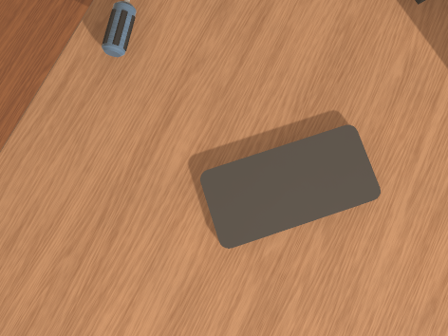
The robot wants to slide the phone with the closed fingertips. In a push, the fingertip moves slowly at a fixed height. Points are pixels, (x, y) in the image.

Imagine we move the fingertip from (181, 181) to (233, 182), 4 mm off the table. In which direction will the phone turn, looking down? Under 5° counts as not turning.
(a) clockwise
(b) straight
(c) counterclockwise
b
